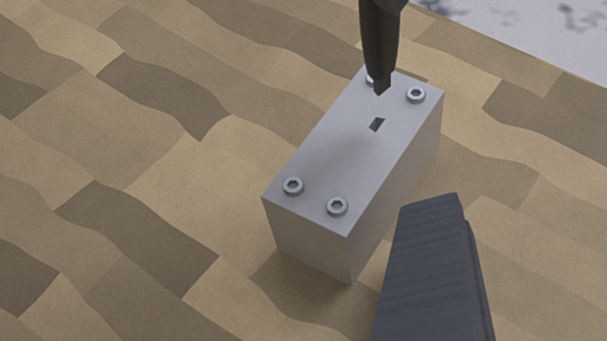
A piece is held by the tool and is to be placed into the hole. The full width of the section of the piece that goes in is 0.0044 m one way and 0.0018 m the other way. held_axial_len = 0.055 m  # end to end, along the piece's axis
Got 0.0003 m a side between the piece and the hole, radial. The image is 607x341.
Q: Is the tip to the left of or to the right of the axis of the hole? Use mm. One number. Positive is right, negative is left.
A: 1
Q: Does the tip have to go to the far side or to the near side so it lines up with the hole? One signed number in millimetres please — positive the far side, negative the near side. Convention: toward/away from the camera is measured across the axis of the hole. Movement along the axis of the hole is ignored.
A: 0
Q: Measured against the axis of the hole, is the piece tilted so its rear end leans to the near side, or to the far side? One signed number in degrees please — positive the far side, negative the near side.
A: 0
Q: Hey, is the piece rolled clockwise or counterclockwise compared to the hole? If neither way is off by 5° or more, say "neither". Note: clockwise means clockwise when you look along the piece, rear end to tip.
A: clockwise
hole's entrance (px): (376, 123)
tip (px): (381, 89)
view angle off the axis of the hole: 41°
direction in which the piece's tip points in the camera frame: [0.01, 0.52, 0.86]
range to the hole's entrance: 15.3 cm
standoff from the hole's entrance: 12 mm
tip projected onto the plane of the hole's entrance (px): (382, 124)
